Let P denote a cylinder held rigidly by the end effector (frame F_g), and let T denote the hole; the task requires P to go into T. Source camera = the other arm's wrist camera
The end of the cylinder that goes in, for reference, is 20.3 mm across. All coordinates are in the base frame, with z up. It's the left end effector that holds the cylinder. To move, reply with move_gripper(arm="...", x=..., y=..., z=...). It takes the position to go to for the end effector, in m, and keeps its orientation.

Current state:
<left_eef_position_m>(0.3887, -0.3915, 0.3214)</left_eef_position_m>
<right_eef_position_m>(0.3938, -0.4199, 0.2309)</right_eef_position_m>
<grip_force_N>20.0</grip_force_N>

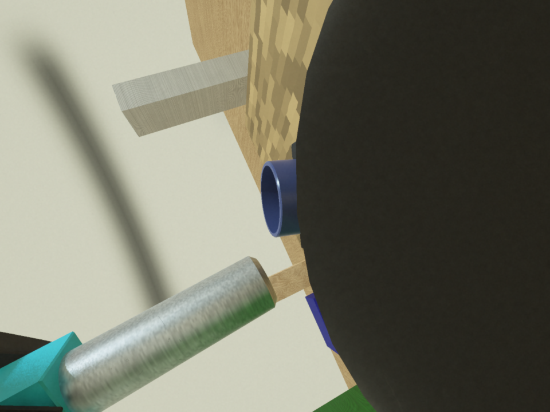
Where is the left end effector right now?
(0.3887, -0.3915, 0.3214)

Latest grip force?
20.0 N

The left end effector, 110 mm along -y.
move_gripper(arm="left", x=0.3887, y=-0.5015, z=0.3214)
